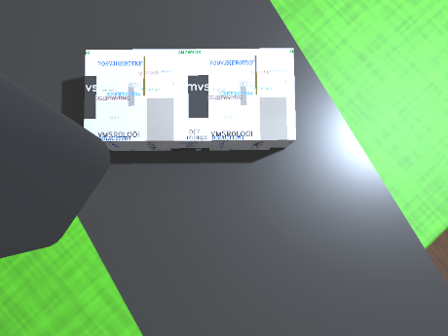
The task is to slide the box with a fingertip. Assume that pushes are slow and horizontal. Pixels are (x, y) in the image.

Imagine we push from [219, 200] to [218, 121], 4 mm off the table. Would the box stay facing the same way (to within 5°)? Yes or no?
No

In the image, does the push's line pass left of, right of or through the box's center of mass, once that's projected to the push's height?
Right of it

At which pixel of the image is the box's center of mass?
[191, 103]
